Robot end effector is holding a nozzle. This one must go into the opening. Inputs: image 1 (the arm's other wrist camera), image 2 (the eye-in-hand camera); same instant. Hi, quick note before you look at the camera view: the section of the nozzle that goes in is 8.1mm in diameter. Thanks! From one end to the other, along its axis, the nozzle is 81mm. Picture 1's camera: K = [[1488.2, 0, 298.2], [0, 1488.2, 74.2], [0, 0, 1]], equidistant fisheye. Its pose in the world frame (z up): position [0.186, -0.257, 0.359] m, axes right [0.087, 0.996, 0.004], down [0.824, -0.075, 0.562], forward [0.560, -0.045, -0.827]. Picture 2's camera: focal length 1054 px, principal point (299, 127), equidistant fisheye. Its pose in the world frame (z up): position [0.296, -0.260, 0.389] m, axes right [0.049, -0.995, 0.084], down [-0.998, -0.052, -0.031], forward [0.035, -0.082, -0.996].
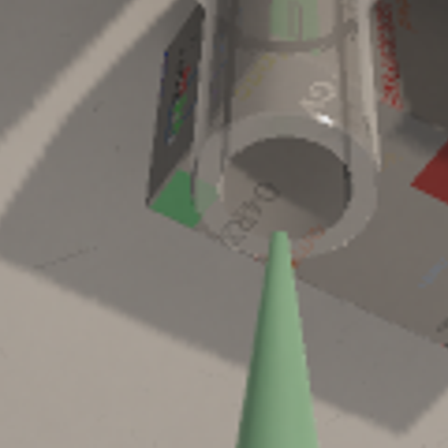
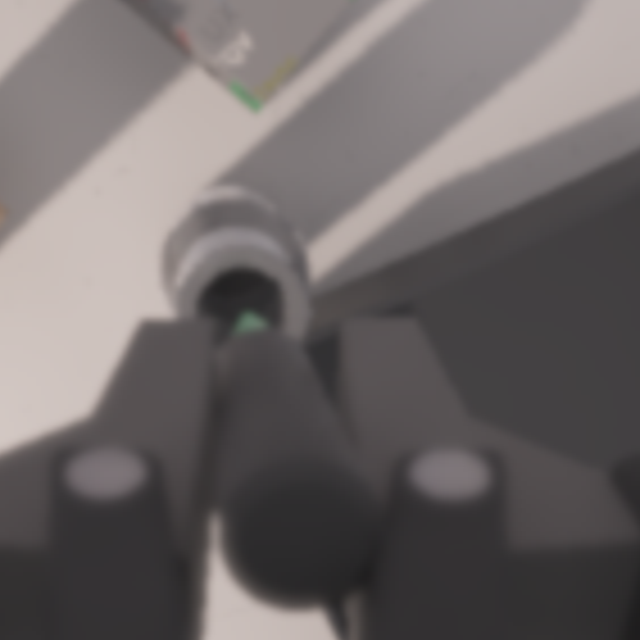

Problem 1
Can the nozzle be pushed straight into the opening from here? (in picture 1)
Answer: Yes. It's lined up and straight, so slide it straight in.
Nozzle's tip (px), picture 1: (279, 237)
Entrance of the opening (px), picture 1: (285, 190)
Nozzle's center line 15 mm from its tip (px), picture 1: (277, 350)
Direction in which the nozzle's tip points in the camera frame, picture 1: [0.00, -0.56, 0.83]
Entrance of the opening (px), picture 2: (242, 312)
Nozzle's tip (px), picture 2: (248, 320)
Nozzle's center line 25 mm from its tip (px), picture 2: (257, 355)
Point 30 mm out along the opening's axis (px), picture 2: (250, 352)
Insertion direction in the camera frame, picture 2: [-0.08, 0.03, 1.00]
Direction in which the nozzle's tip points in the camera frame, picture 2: [-0.08, 0.03, 1.00]
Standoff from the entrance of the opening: 6.9 mm
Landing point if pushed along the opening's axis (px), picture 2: (246, 312)
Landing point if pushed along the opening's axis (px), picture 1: (279, 191)
